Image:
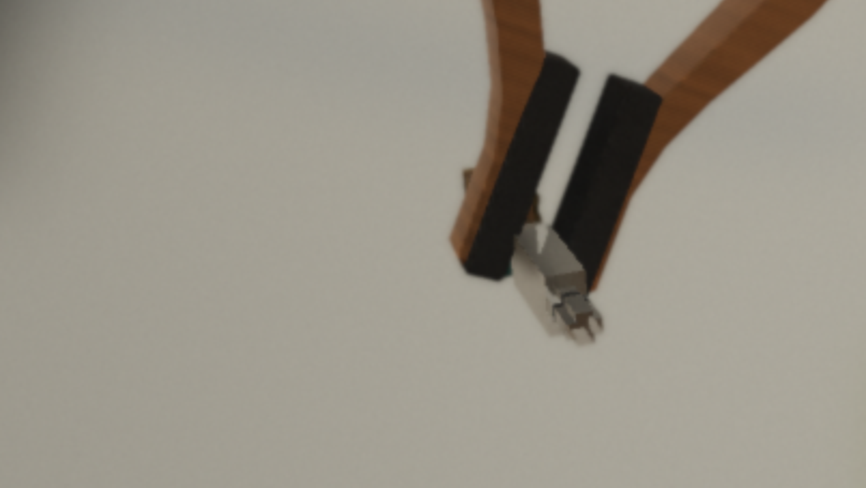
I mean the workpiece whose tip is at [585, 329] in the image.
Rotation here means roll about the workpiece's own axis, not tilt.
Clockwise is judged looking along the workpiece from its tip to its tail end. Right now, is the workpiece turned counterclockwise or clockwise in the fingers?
counterclockwise
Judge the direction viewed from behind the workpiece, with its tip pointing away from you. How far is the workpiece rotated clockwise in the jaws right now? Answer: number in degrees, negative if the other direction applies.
25
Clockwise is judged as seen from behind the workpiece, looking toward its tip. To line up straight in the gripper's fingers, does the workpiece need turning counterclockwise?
yes
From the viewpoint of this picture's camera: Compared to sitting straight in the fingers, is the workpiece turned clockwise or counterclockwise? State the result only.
counterclockwise
